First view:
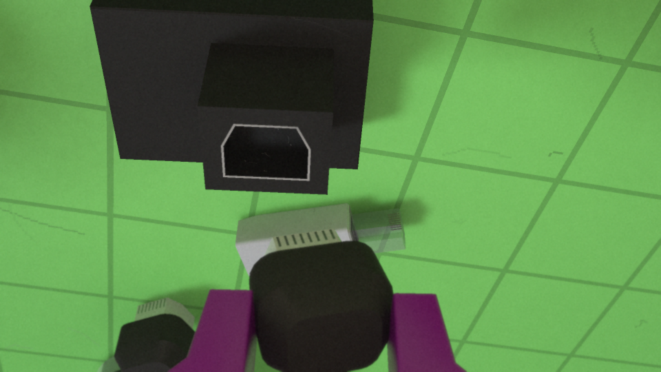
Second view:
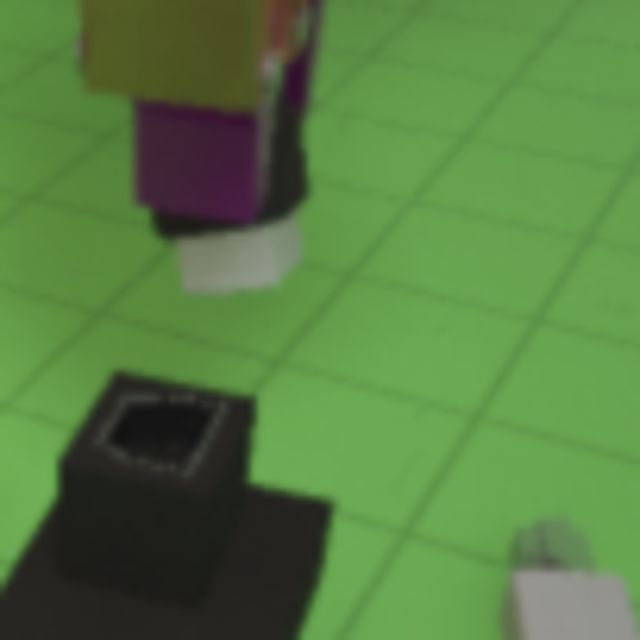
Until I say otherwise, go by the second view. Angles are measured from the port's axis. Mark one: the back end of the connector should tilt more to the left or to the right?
right
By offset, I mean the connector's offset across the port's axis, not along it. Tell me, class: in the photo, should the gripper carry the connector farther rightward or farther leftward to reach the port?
It should carry it farther leftward.
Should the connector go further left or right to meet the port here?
left
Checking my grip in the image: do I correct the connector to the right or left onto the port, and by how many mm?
Left, 10.4 mm
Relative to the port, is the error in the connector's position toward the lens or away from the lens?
Away from the lens
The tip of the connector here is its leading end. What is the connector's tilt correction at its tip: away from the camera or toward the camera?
The tip needs 17.5° away from the camera.
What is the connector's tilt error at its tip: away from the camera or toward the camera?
The tip is off by 17.5° toward the camera.
